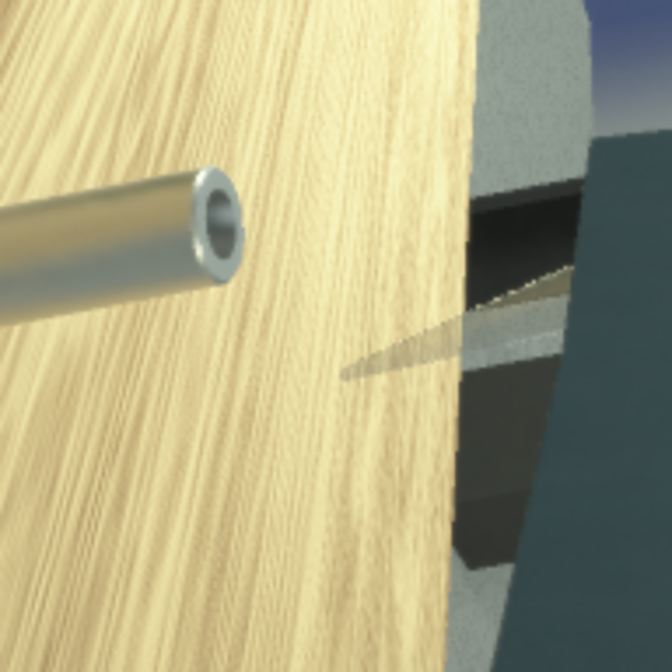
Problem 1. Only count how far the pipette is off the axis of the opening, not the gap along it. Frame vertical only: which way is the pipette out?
Toward the bottom
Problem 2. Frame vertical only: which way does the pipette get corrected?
Toward the top
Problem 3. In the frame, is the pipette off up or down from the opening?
down
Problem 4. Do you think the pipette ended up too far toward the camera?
No
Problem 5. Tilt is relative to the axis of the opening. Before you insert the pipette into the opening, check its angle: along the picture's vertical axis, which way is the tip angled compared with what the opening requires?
Down
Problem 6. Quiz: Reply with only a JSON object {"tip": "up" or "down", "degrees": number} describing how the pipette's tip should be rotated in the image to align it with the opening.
{"tip": "up", "degrees": 7}
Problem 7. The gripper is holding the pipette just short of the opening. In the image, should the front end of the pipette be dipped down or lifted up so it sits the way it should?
up
